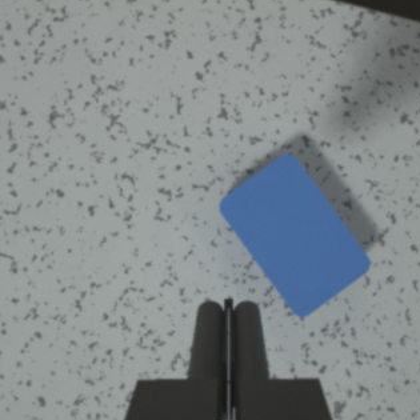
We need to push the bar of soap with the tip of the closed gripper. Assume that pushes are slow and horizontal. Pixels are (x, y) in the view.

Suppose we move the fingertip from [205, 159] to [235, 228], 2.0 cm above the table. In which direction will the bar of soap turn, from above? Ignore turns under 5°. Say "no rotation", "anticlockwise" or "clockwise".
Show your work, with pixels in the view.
In the view, it goes mostly down.
The center of mass is at [291, 233].
The push's line passes left of the center of mass.
Pushing down, left of the center of mass, turns it counterclockwise.
Answer: anticlockwise
